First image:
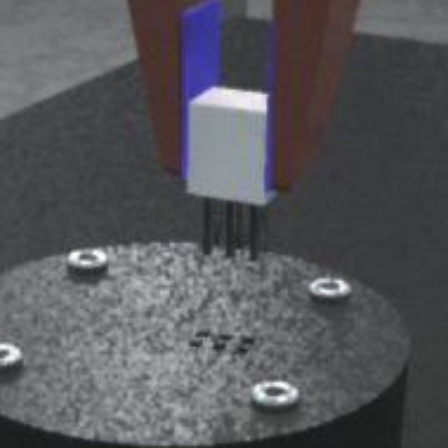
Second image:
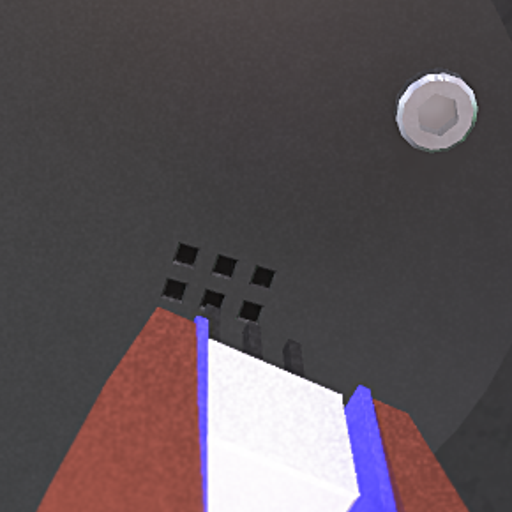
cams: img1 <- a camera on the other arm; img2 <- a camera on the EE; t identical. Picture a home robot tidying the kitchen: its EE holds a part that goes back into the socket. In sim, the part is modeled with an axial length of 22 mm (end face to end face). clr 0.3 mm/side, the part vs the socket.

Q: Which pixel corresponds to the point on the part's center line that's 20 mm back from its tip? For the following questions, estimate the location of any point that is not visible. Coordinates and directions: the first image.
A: (238, 116)
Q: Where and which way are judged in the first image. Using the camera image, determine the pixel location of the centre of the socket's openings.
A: (222, 342)
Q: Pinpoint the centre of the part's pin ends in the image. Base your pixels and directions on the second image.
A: (241, 347)
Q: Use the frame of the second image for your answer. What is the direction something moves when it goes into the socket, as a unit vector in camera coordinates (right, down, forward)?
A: [-0.05, -0.49, 0.87]
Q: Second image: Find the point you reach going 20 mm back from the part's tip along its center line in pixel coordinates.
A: (248, 491)
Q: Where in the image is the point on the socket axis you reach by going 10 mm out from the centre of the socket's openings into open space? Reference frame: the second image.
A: (219, 337)
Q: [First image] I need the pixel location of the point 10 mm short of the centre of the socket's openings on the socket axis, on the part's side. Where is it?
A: (223, 279)
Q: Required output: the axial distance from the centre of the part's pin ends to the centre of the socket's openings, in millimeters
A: 13.7 mm
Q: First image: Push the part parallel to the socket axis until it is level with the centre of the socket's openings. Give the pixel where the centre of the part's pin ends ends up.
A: (232, 339)
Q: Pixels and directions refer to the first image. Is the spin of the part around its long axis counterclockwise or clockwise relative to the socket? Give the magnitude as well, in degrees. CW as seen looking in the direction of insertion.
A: clockwise, 8°
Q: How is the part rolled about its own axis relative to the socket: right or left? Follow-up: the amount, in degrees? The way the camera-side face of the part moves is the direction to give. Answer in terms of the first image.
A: left, 8°
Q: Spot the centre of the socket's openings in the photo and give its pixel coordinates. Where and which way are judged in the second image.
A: (219, 284)
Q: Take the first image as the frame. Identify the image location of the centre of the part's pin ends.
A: (235, 252)
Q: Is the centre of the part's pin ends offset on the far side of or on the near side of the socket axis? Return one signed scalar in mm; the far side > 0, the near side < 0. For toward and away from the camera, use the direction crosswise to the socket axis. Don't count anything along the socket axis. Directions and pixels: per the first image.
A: 1.1
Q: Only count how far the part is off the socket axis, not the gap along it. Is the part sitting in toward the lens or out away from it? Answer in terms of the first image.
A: out
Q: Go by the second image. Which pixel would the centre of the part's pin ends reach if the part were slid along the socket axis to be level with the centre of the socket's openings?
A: (237, 273)
